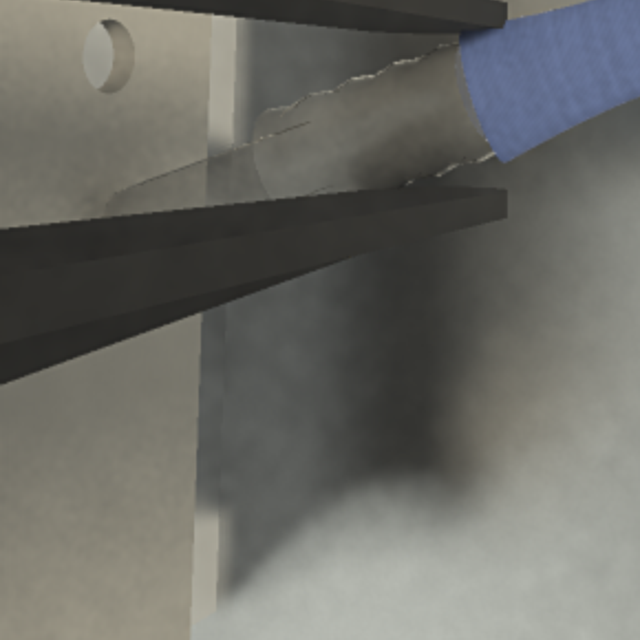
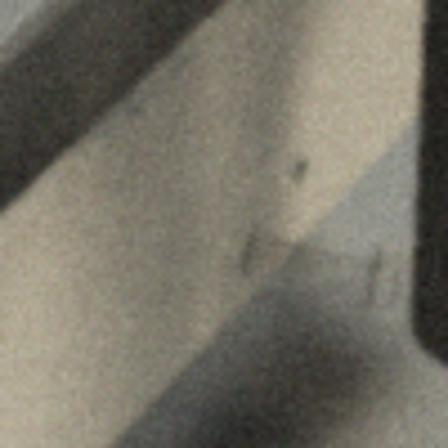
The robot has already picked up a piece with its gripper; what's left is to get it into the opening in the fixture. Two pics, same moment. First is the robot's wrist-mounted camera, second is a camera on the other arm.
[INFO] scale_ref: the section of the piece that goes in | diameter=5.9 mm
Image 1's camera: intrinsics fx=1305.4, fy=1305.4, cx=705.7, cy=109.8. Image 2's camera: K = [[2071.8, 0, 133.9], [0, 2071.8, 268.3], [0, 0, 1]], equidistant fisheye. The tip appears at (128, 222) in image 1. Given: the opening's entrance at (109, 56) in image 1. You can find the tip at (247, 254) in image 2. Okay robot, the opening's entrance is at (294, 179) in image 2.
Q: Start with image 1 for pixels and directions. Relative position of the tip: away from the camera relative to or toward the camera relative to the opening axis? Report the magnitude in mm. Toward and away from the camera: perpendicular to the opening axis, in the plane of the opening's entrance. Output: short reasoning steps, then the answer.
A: Image 1: tip at (128, 222), opening at (109, 56)
Image 2: tip at (247, 254), opening at (294, 179)
Let g be the gap along the axis, d the offset away from image 1's camera, and s the offset downward in image 1
s ≈ 14.4 mm
In image 1 it looks 2.0 mm out along the axis: 0.77 g + 0.63 d - 0.05 s = 2.0
In image 2 it looks 11.5 mm across the axis (down is positive): 0.67 d + 0.74 s = 11.5
Solving: g = 2.5 mm, d = 1.3 mm
Answer: Away, 1.3 mm
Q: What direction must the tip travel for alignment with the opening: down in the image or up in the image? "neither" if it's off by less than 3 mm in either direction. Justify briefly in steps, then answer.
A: Tip at (128, 222), opening at (109, 56)
Gap along the axis ≈ 2.4 mm
Pushed straight in, it lands at (104, 220)
Its miss has a component of 164.0 px down in the image
Scale that way ≈ 11.35 px/mm
Offset = 164.0 / 11.35 = 14.4 mm
Answer: Up
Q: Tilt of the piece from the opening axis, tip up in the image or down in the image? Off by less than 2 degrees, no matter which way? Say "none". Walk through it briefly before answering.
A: Tip at (128, 222)
30 mm back along its center line: (426, 116)
If it were straight, that would be at (440, 247)
The difference has a component of 130.6 px up in the image
At about 12.17 px/mm, that's 130.6 / 12.17 = 10.7 mm
Its tail end leans asin(10.7 / 30) = 21° that way, so its tip points down in the image
Answer: Down
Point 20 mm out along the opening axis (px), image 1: (311, 65)
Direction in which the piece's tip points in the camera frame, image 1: [-0.92, 0.31, 0.23]
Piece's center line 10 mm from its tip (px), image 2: (322, 270)
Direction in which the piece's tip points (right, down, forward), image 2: [-0.96, -0.20, 0.20]
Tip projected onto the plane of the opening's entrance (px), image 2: (232, 246)
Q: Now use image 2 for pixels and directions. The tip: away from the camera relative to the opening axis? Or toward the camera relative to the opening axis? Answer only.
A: Toward
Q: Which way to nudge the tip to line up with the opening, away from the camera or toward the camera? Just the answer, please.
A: Away
